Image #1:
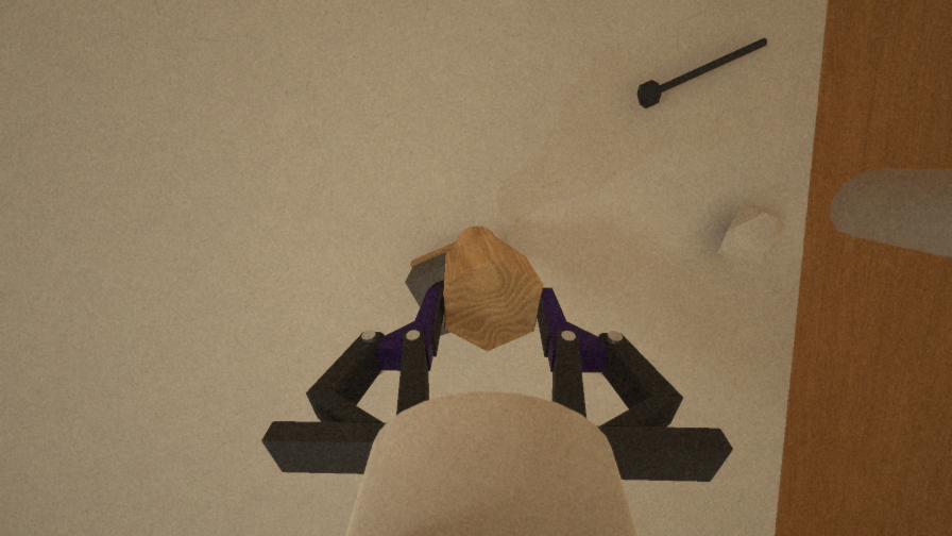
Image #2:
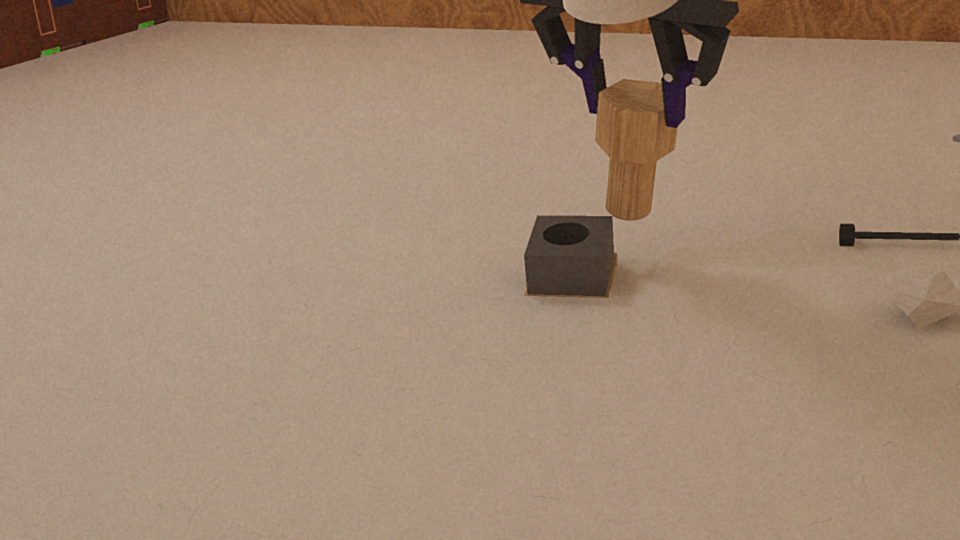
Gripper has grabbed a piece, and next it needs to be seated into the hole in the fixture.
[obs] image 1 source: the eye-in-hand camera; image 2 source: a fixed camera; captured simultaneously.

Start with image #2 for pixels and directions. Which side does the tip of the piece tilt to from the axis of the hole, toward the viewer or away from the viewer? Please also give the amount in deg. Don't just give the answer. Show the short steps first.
Tip at (628, 210)
50 mm back along its center line: (636, 130)
If it were straight, that would be at (625, 127)
The difference has a component of 2.5 px toward the viewer
At about 0.77 px/mm, that's 2.5 / 0.77 = 3.2 mm
Its rear end leans asin(3.2 / 50) = 4° that way, so its tip points away from the viewer
Answer: Away, 4°
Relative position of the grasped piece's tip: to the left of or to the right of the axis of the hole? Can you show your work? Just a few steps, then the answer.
Tip at (628, 210), hole at (566, 233)
Gap along the axis ≈ 1.6 mm
Pushed straight in, it lands at (628, 212)
Its miss has a component of 63.1 px to the right
Scale that way ≈ 1.82 px/mm
Offset = 63.1 / 1.82 = 34.7 mm
Answer: Right
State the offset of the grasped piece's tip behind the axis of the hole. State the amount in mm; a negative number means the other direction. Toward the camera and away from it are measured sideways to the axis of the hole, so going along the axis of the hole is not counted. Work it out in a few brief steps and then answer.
Image #2: tip at (628, 210), hole at (566, 233)
Image #1: tip at (476, 246), hole at (447, 298)
Let g be the gap along the axis, d the offset away from image #2's camera, and s the offset to the right in image #2
s ≈ 34.7 mm
In image #2 it looks 10.8 mm out along the axis: 0.87 g + 0.49 d - 0.02 s = 10.8
In image #1 it looks -33.1 mm out along the axis: 0.5 g - 0.6 d - 0.62 s = -33.1
Solving: g = 1.6 mm, d = 20.6 mm
Answer: 20.6
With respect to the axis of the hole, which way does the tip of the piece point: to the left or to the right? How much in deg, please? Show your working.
Tip at (628, 210)
50 mm back along its center line: (636, 130)
If it were straight, that would be at (625, 127)
The difference has a component of 10.7 px to the right
At about 1.89 px/mm, that's 10.7 / 1.89 = 5.7 mm
Its rear end leans asin(5.7 / 50) = 7° that way, so its tip points to the left
Answer: Left, 7°
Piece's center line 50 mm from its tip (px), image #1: (486, 284)
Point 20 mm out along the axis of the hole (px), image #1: (443, 315)
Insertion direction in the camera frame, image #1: [0.04, -0.41, 0.91]
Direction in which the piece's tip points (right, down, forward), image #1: [-0.09, -0.40, 0.91]
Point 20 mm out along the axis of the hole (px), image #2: (563, 201)
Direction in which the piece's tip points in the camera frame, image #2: [-0.01, 0.82, 0.57]
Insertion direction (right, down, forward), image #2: [0.10, 0.85, 0.51]
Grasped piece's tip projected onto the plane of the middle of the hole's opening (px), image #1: (476, 245)
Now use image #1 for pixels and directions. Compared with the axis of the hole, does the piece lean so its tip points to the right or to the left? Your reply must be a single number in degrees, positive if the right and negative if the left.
-7
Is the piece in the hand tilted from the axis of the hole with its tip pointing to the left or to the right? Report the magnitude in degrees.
Left, 7°
